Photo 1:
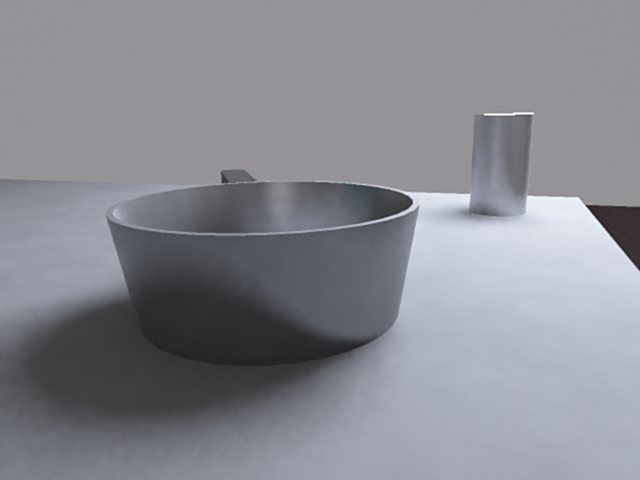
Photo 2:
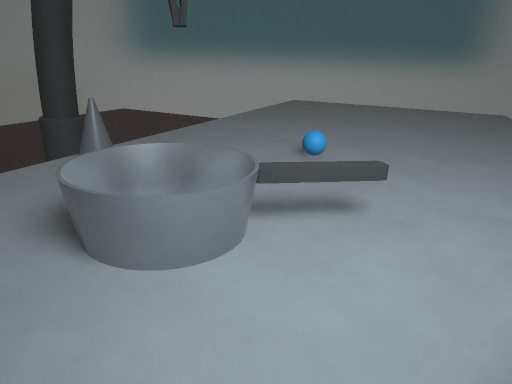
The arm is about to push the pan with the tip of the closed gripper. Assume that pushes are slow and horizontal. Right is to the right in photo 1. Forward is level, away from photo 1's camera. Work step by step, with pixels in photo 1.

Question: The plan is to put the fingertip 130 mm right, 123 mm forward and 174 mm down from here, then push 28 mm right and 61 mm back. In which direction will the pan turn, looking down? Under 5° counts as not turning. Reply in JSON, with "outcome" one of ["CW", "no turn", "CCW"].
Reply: Center of mass: (268, 266)
Path: (229, 246) to (256, 269)
Looking along the push, its line passes 1 mm left of the center of mass.
That leaves almost no lever to turn it.
Answer: {"outcome": "no turn"}
